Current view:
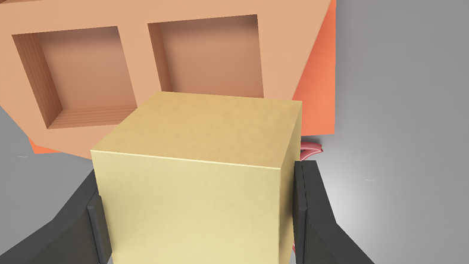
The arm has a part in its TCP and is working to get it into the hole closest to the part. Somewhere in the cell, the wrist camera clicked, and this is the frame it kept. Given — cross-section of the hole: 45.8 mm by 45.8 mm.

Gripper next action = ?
Swing the part's tail end 12° right, pivoting on its leading end. Turn it 4° counterclockwise, as seen from its tail end. Move the part 13.4 mm left and 1.7 mm towards the camera. Then guide it straight in.
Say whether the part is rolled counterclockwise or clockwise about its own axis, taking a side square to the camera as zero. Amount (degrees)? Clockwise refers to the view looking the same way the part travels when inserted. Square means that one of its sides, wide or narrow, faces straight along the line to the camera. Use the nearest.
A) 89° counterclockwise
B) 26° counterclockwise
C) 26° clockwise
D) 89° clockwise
B
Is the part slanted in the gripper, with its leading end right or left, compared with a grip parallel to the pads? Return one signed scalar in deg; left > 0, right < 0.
-10
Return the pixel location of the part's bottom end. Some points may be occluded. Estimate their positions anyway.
(230, 161)
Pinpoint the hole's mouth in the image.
(209, 71)
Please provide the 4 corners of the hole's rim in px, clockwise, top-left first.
(147, 23), (257, 14), (265, 114), (167, 120)
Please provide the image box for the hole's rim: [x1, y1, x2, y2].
[147, 14, 265, 120]
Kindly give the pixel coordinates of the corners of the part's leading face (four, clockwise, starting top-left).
(156, 90), (302, 100), (296, 226), (170, 211)
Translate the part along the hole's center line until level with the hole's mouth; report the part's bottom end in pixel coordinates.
(238, 80)
